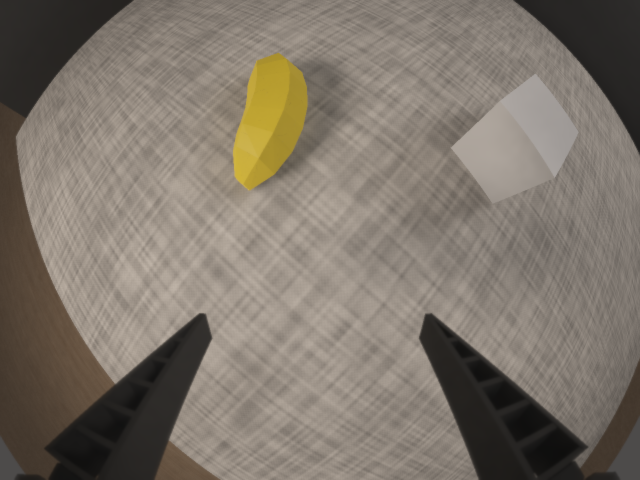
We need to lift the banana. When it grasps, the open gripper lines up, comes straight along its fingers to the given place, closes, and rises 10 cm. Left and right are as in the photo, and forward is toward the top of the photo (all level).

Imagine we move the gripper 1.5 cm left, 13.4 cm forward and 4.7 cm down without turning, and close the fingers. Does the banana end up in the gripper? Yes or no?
Yes

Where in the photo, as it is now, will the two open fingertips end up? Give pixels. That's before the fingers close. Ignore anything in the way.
(238, 89) and (350, 86)

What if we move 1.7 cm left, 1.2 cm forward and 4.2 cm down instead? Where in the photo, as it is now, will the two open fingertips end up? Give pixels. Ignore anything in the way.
(211, 283) and (355, 286)

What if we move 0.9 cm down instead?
(217, 321) and (411, 321)
